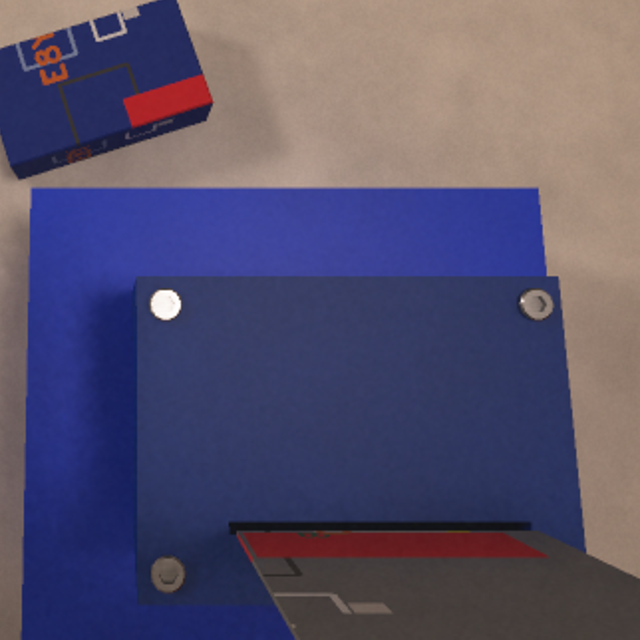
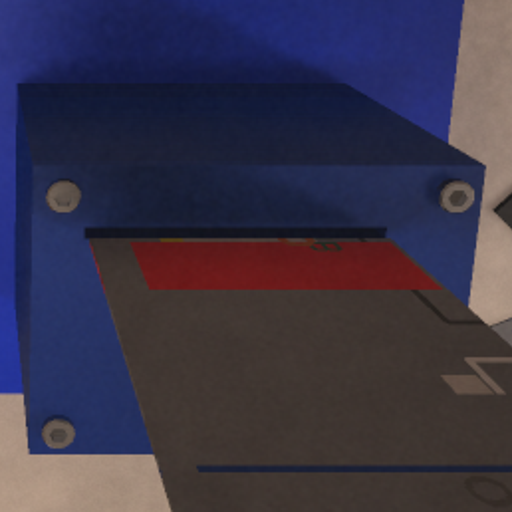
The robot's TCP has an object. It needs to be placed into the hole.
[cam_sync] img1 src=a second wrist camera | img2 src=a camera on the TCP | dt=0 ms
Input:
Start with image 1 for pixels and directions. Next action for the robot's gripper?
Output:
It's lined up and straight, so guide it straight in.
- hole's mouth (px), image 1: (380, 528)
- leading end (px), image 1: (387, 532)
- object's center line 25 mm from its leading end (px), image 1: (437, 571)
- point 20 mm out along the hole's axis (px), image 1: (417, 556)
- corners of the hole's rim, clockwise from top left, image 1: (229, 521), (530, 521), (531, 534), (229, 534)
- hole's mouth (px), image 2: (235, 233)
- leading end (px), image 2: (239, 240)
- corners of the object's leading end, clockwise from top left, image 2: (96, 237), (382, 237), (382, 242), (96, 242)
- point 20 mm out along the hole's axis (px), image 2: (272, 285)
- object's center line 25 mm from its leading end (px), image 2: (290, 311)
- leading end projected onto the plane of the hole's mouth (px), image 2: (234, 232)
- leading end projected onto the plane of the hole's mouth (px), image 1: (381, 528)
